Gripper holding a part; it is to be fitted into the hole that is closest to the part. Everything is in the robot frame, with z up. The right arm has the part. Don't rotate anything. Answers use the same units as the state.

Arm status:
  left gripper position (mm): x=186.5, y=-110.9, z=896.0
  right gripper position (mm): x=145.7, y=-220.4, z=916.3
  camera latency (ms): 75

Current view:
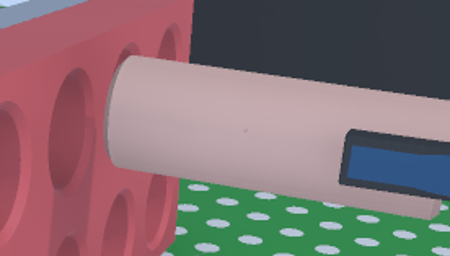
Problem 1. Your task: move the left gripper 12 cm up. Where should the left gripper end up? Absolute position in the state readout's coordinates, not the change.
x=186.5, y=-110.9, z=1016.0

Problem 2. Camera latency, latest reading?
75 ms
